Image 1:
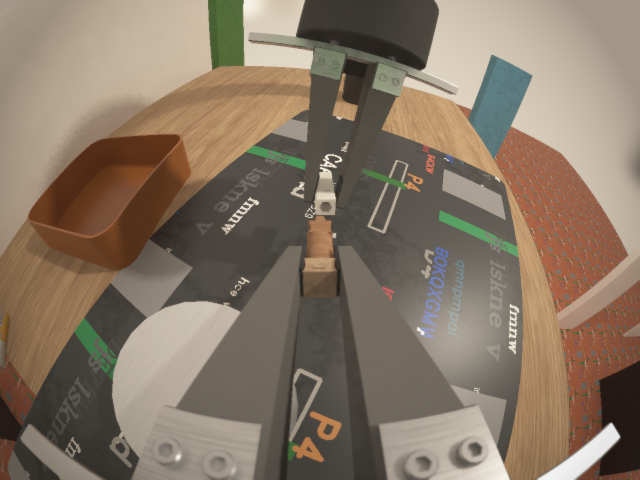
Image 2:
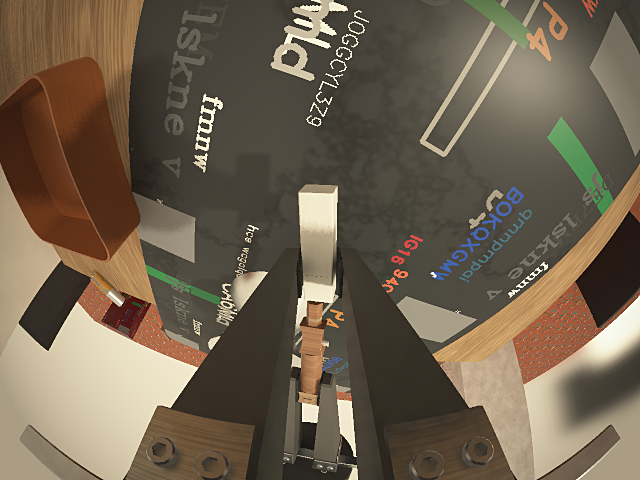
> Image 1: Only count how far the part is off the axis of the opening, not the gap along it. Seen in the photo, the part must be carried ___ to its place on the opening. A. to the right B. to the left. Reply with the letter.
A
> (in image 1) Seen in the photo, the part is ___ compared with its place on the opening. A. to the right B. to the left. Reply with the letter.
B
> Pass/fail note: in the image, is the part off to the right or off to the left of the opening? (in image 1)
Off to the left
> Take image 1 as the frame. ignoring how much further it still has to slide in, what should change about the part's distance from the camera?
make it closer
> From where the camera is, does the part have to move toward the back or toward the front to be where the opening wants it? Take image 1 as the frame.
front
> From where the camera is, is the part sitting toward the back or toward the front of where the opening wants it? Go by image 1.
back
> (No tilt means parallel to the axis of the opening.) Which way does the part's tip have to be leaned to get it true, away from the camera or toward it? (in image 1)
Toward
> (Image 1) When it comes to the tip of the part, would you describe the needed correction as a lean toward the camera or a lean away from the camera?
Toward
